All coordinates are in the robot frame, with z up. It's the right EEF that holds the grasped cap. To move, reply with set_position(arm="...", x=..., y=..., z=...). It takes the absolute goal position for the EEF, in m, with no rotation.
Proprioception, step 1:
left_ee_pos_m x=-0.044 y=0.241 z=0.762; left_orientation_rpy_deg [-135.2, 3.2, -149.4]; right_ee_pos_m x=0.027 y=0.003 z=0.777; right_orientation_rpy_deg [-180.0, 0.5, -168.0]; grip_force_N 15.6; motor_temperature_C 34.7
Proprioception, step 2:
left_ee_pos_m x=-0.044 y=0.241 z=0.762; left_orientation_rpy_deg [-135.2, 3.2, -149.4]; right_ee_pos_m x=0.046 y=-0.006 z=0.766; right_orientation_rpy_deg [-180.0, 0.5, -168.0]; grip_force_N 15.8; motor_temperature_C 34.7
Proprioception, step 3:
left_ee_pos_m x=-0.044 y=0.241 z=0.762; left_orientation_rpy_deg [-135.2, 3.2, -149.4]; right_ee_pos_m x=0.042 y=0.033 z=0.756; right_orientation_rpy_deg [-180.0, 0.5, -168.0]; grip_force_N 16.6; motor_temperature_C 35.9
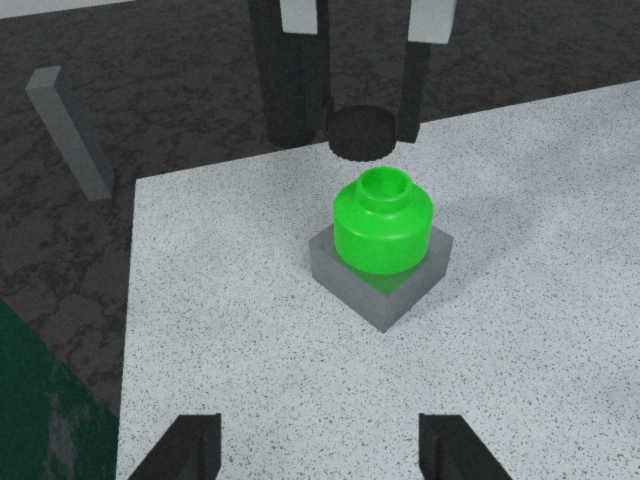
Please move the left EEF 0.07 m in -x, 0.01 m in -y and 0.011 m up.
set_position(arm="left", x=-0.114, y=0.231, z=0.773)
